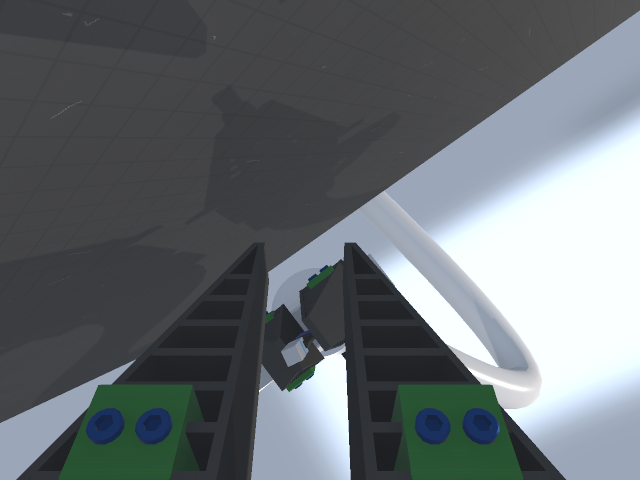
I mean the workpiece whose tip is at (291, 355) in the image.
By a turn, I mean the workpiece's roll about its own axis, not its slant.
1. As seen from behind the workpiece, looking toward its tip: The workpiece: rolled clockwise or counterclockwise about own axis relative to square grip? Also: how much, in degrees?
12° counterclockwise
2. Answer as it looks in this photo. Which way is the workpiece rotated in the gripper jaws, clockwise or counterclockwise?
Clockwise
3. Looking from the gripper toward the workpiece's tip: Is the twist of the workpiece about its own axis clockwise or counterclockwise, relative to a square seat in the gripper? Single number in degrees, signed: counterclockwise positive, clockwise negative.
+12
